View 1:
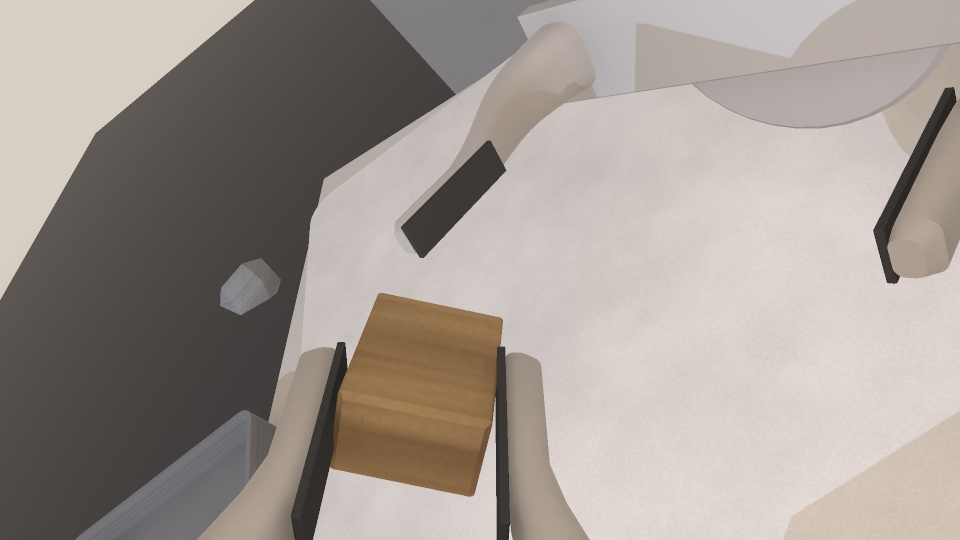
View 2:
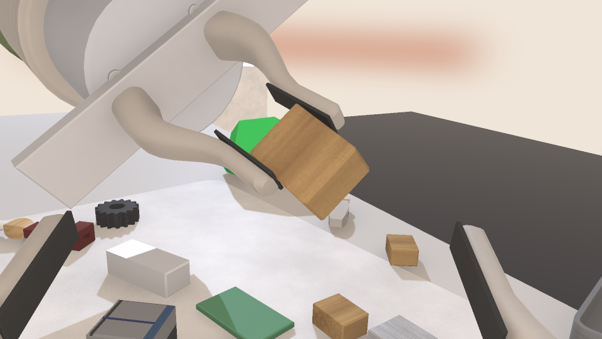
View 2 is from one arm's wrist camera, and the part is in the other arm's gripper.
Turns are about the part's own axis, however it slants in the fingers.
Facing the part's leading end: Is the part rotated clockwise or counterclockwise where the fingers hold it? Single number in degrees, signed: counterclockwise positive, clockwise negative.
9
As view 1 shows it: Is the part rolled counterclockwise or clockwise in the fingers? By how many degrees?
9° clockwise
